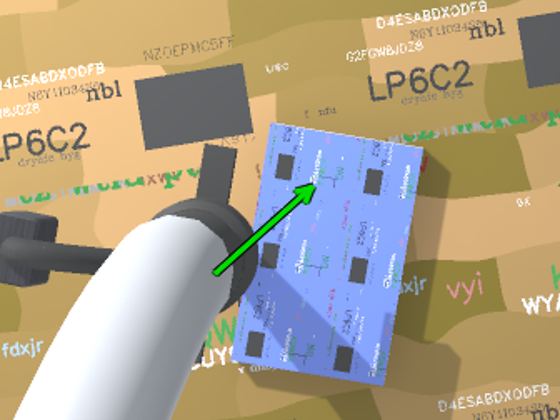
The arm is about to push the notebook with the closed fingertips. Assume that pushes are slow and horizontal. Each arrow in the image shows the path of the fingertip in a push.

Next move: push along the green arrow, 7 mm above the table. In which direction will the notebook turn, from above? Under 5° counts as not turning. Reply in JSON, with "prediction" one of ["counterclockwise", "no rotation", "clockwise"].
{"prediction": "clockwise"}
